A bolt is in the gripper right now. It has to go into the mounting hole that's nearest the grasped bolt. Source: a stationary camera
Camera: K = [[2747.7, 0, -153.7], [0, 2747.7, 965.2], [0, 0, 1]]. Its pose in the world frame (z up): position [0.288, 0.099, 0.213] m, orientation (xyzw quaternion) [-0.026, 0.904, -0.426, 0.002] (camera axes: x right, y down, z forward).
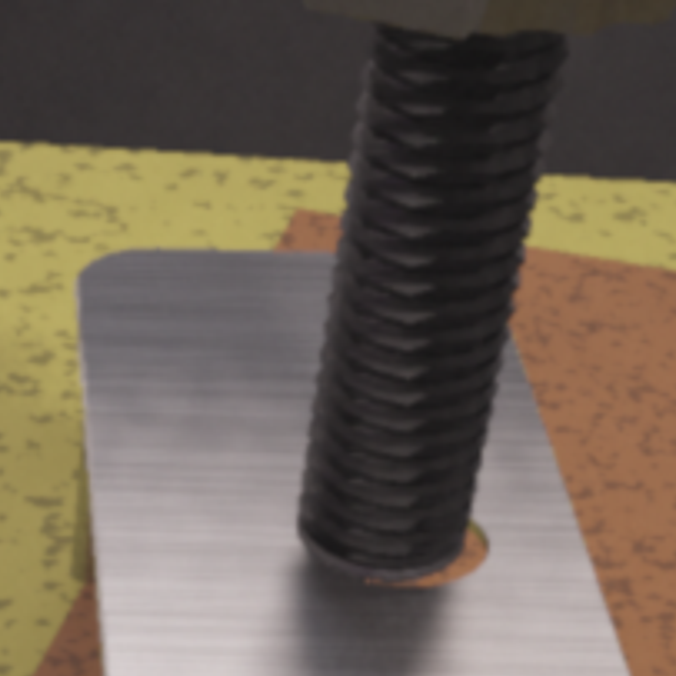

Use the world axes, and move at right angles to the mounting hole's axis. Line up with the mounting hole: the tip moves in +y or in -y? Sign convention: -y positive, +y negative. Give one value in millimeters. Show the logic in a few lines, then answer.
Move right ≈ 1.9 mm, along [-0.98, 0.18, 0.00]
Move away from the camera ≈ 4.7 mm, along [-0.18, -0.98, 0.00]
y: 1.9 × 0.18 + 4.7 × -0.98 = -4.3 mm
Answer: +4.3

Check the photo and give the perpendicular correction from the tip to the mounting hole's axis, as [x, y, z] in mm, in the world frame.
[-2.7, -4.3, 0.0]

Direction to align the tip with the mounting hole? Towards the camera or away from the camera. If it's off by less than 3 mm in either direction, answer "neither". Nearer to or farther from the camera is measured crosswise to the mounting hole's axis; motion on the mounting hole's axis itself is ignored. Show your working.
Tip at (379, 536), mounting hole at (395, 537)
Gap along the axis ≈ 2.6 mm
Pushed straight in, it lands at (375, 555)
Its miss has a component of 21.0 px towards the camera
Scale that way ≈ 4.41 px/mm
Offset = 21.0 / 4.41 = 4.8 mm
Answer: away

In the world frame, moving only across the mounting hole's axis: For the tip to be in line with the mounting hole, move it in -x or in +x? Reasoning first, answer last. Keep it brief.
Move right ≈ 1.9 mm, along [-0.98, 0.18, 0.00]
Move away from the camera ≈ 4.7 mm, along [-0.18, -0.98, 0.00]
x: 1.9 × -0.98 + 4.7 × -0.18 = -2.7 mm
Answer: -x

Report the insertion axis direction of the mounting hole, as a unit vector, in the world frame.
[0.00, 0.00, -1.00]

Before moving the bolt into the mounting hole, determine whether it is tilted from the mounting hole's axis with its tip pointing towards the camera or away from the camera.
away

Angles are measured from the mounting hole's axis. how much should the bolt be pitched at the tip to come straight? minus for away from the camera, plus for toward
+4°

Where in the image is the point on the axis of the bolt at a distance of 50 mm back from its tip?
(452, 125)

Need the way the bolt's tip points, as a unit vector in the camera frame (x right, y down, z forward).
[-0.02, 0.73, 0.69]

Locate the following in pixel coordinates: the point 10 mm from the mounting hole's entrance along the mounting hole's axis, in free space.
(408, 460)

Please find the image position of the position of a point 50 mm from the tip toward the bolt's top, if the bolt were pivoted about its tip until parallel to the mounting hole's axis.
(448, 111)

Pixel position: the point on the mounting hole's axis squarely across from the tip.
(398, 517)
